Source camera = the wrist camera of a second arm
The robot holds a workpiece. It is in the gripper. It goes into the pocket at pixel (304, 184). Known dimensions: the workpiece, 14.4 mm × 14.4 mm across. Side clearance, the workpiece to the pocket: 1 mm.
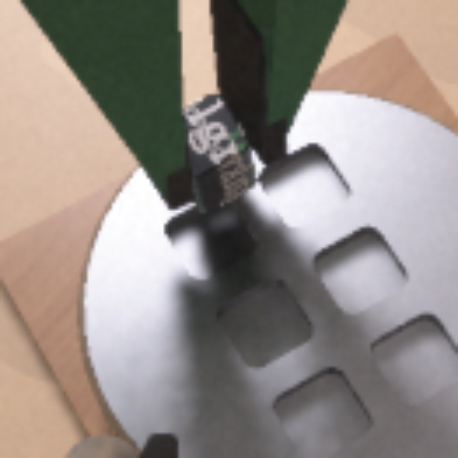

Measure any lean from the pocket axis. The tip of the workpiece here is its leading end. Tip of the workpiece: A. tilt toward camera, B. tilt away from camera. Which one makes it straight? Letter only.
A
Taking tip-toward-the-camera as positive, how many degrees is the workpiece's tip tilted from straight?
-5.4 degrees
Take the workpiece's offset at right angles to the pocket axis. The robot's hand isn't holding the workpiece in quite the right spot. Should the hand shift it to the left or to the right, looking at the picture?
It should shift it to the right.
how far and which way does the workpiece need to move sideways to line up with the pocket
18.4 mm right
